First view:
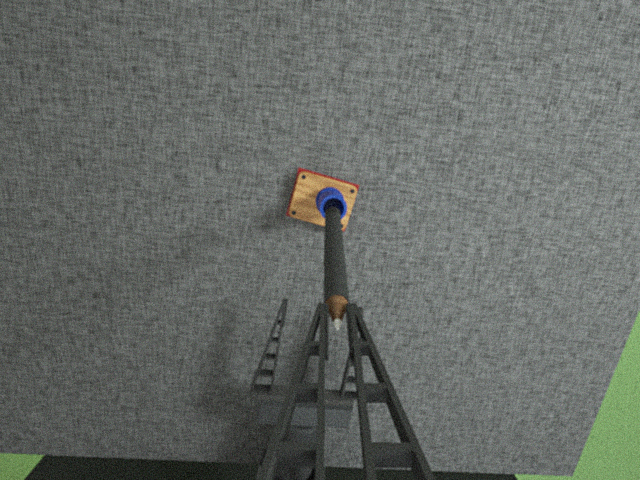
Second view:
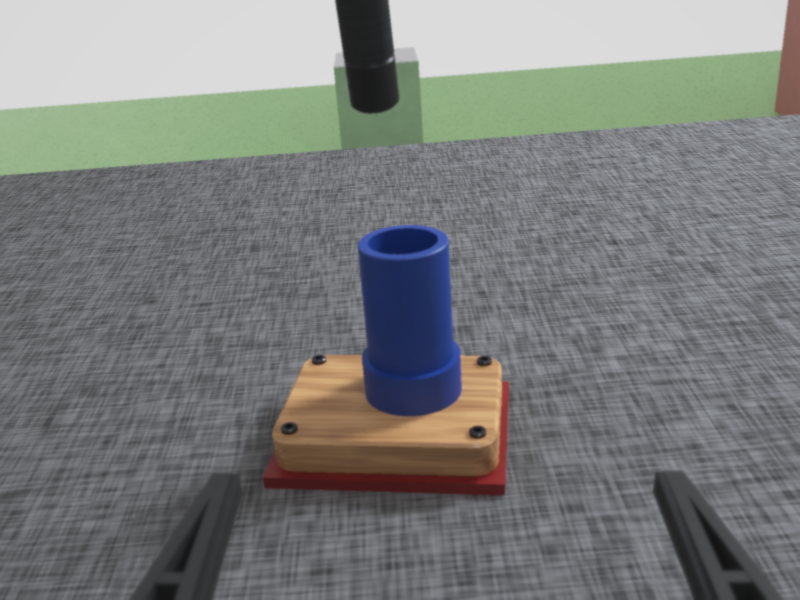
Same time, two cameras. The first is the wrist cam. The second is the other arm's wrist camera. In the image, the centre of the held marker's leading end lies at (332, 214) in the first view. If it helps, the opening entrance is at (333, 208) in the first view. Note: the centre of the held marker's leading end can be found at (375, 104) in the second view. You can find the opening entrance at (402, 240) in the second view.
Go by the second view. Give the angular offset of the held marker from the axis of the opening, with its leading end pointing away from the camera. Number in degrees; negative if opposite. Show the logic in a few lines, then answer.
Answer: If it were straight, the held marker would be seen about 77° from end-on
It's seen about 66° from end-on
Its rear end leans 77 - 66 = 11° toward the camera, so its leading end points away from the camera
Answer: 11

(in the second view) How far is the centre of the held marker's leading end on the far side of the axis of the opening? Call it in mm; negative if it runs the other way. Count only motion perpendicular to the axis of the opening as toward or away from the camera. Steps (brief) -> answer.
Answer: Leading end at (375, 104), opening at (402, 240)
Gap along the axis ≈ 38.7 mm
Pushed straight in, it lands at (386, 240)
Its miss has a component of 2.1 px away from the camera
Scale that way ≈ 1.3 px/mm
Offset = 2.1 / 1.3 = 1.6 mm
Answer: 1.6

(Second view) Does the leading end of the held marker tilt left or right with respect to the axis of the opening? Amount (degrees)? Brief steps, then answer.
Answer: Leading end at (375, 104)
20 mm back along its center line: (365, 30)
If it were straight, that would be at (369, 26)
The difference has a component of 3.6 px left
At about 3.95 px/mm, that's 3.6 / 3.95 = 0.9 mm
Its rear end leans asin(0.9 / 20) = 3° that way, so its leading end points right
Answer: 3° right
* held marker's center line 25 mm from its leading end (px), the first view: (333, 226)
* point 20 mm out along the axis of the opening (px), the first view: (335, 212)
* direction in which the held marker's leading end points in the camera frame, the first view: [0.02, -0.45, 0.89]
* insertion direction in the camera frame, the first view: [-0.05, -0.26, 0.96]
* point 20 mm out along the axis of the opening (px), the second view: (398, 172)
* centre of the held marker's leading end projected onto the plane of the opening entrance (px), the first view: (328, 206)

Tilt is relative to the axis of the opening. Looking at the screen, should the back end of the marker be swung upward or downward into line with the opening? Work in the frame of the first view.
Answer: upward

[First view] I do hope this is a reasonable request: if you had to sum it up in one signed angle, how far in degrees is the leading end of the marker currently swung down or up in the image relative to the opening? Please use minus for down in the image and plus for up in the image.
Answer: +11°
